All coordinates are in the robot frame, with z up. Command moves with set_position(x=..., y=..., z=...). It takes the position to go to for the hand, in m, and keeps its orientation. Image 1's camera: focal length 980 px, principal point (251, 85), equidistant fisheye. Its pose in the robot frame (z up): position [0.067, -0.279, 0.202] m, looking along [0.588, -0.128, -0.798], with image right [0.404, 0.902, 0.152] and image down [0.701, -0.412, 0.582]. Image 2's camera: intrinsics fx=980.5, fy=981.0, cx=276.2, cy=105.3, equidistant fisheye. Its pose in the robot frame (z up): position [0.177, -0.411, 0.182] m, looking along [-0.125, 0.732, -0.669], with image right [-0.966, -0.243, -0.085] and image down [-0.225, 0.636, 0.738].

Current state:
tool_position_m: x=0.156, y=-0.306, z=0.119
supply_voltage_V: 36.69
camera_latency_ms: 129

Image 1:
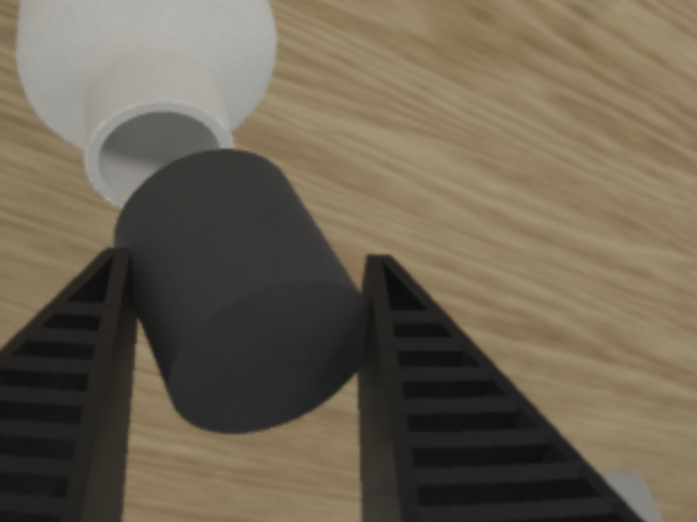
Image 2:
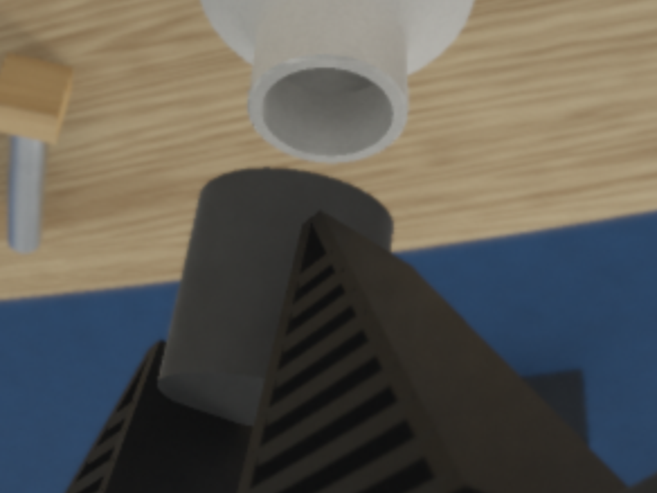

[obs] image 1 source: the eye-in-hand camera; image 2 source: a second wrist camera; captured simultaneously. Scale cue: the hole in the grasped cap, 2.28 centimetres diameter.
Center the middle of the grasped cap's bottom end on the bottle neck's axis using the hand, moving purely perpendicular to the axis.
set_position(x=0.154, y=-0.310, z=0.119)
